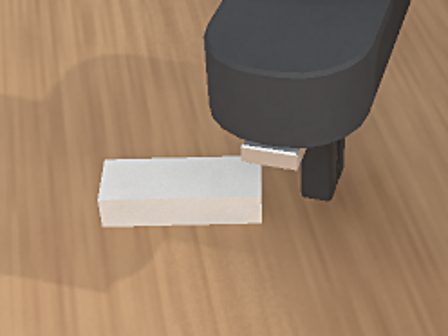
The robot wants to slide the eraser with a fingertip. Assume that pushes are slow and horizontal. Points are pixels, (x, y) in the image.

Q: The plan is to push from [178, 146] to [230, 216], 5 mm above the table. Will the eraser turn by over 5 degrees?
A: Yes.
